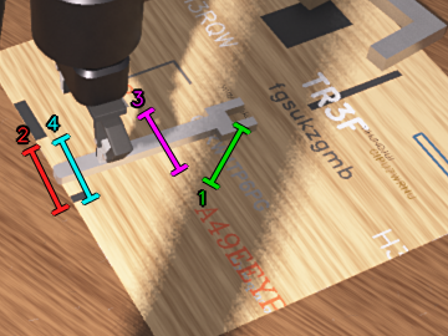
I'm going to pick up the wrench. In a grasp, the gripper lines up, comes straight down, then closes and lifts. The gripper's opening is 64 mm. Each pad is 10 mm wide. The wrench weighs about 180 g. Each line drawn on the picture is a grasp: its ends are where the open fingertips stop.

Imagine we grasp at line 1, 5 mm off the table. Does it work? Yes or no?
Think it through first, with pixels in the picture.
Open fingertips: (210, 183) and (241, 128)
Way in: a finger hits the wrench at (237, 123).
Answer: No
